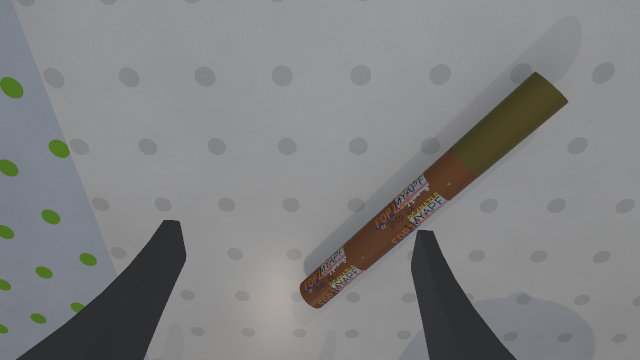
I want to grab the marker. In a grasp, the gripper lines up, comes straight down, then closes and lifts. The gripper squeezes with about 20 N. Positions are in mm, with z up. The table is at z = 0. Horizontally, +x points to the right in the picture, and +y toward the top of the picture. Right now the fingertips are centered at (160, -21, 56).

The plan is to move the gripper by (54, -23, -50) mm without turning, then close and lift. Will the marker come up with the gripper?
Yes.

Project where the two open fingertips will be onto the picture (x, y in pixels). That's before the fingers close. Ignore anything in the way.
(348, 209) and (510, 215)

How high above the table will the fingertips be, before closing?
6 mm

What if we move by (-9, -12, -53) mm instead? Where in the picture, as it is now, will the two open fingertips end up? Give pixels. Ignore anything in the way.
(207, 183) and (370, 189)

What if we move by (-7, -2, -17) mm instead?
(181, 211) and (385, 219)
